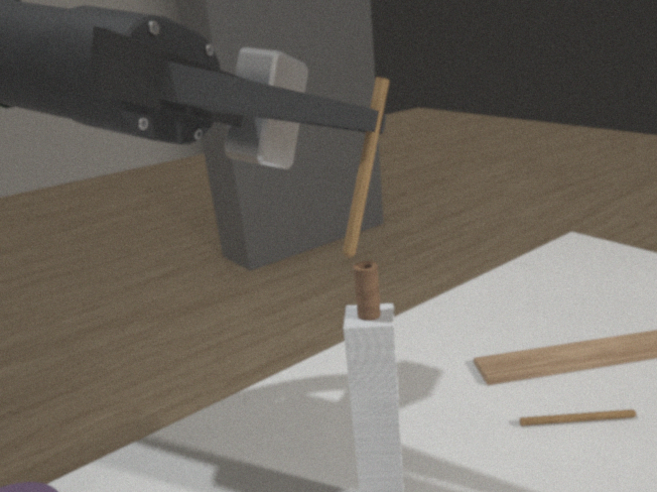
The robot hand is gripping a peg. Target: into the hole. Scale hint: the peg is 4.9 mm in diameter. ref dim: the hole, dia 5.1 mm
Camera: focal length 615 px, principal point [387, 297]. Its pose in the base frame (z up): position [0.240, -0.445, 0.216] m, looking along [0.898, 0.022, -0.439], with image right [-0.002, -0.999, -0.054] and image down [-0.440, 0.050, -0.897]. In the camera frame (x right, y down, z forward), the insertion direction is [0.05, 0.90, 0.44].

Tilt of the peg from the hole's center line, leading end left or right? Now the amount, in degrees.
15.6° left

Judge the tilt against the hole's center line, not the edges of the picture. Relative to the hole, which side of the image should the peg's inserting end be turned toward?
Right

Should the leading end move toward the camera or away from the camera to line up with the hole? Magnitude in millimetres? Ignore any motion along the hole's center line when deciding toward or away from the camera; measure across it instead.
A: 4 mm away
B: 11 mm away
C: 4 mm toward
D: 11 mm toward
C

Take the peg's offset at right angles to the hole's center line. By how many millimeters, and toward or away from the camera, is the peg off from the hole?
4 mm away from the camera.

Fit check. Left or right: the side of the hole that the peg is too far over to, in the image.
Left

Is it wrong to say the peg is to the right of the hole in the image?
Yes

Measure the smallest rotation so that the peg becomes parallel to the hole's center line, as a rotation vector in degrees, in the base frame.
[-15, -14, 0]

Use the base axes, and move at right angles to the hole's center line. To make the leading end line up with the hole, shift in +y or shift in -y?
-y

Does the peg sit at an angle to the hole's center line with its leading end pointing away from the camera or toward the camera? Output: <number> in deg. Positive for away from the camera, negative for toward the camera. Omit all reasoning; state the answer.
-13.0
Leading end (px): [348, 257]
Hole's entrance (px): [365, 265]
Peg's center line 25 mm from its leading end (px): [360, 193]
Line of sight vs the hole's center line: 67.0°
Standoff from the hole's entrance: 3 mm
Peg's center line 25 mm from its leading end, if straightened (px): [342, 194]
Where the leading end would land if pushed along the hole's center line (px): [348, 263]
